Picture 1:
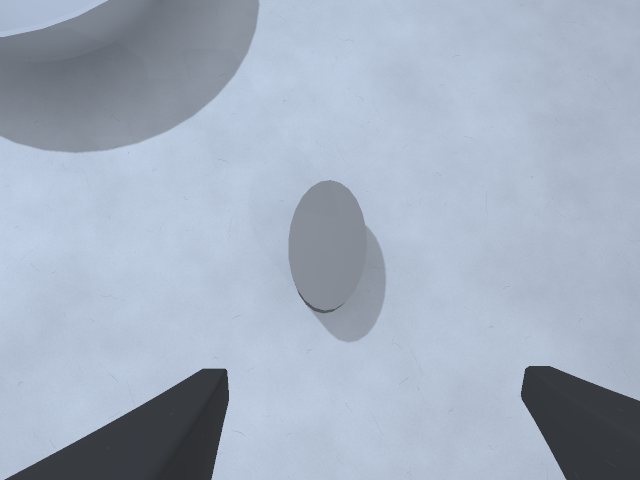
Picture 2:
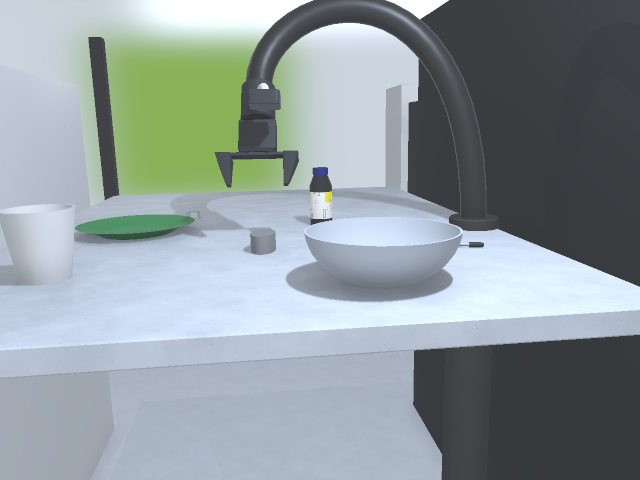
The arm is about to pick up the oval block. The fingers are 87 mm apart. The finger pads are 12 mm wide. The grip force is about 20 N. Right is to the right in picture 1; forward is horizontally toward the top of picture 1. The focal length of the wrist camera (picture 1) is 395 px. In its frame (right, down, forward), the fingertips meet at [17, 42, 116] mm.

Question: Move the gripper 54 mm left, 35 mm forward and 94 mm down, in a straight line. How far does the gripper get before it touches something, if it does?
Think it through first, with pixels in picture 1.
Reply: Path of the gripper's tip: [376, 382] to [247, 294]
Height above the table: 97 mm to 3 mm
After 91 mm, a finger hits the oval block at [351, 294].
Answer: About 91 mm
